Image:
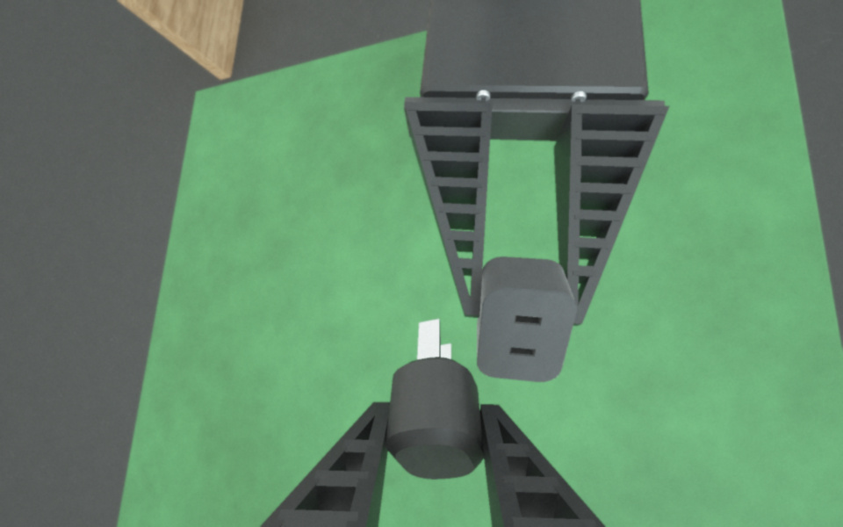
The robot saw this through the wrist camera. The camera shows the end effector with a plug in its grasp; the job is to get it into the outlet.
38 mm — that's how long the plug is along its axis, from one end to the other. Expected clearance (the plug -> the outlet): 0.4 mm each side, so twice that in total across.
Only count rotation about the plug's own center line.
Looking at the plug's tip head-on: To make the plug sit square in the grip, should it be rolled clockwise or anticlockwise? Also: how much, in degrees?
18 deg anticlockwise
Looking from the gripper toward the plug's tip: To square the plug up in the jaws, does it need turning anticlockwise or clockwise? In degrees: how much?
18 deg clockwise
